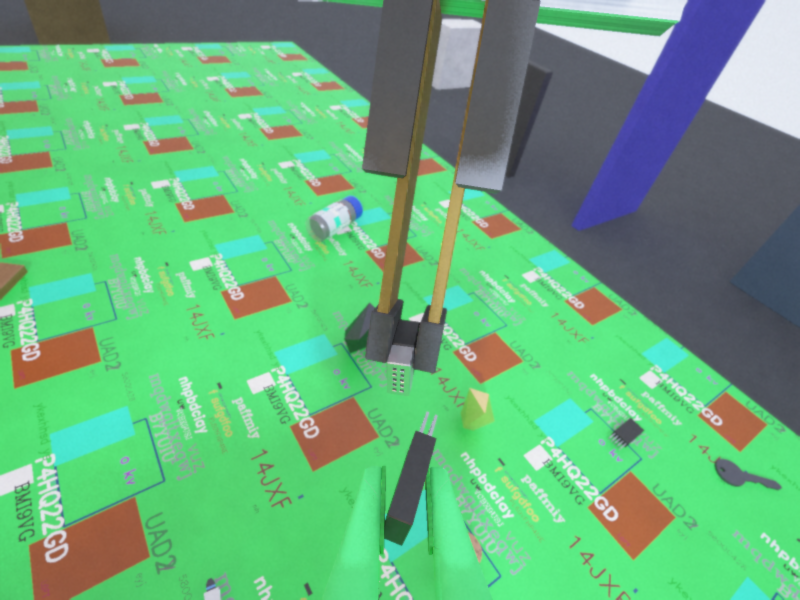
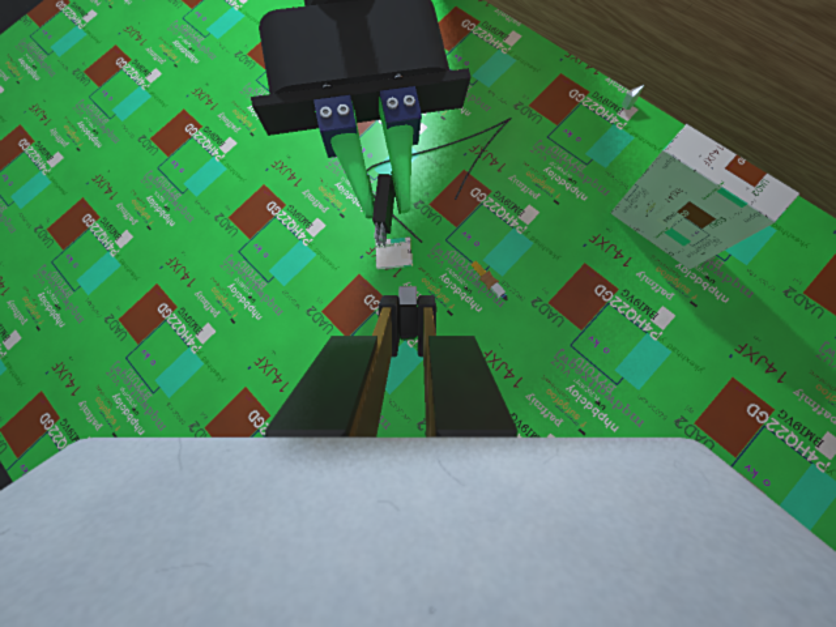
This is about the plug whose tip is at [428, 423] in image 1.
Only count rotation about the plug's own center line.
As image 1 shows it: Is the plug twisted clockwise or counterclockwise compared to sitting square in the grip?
clockwise
